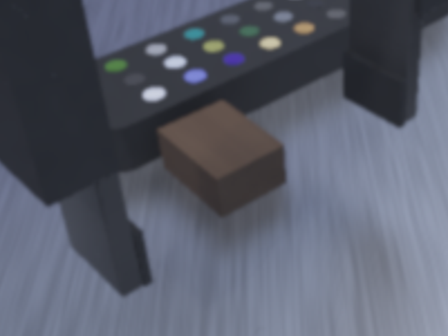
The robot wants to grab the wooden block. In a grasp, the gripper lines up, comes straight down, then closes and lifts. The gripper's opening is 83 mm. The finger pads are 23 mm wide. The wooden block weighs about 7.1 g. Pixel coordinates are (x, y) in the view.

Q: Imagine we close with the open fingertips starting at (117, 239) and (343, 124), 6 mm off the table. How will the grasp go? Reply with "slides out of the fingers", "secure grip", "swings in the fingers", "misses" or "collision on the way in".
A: secure grip
